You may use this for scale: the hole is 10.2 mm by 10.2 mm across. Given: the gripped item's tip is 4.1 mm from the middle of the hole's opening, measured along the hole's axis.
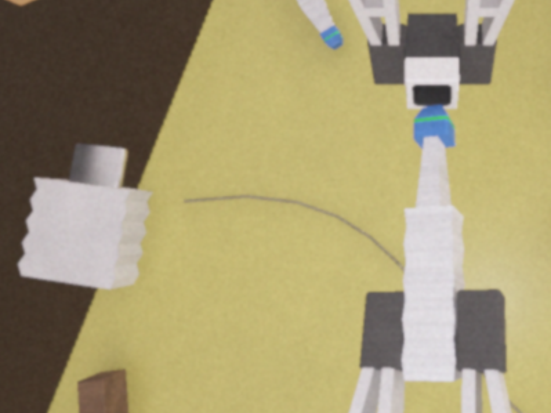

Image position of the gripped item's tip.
[434, 110]
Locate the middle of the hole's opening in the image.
[432, 95]
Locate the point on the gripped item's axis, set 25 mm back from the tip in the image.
[434, 197]
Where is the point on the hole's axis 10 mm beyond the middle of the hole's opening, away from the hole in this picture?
[432, 126]
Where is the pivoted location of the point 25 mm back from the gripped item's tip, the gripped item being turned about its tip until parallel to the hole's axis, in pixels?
[434, 193]
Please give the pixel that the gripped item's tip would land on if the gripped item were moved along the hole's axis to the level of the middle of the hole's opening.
[434, 98]
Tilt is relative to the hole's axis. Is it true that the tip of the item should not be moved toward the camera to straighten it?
Yes
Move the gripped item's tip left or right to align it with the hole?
left
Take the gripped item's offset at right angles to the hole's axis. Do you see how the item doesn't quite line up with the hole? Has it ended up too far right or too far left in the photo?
It's ended up too far right.
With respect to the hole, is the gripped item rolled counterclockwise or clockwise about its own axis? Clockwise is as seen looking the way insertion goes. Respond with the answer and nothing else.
counterclockwise
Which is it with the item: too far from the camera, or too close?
Too far from the camera, 1.3 mm.
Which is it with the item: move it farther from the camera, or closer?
Move it closer to the camera, 1.3 mm.
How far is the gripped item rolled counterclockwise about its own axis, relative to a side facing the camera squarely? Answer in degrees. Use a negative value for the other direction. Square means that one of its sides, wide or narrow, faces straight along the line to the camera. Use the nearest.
15
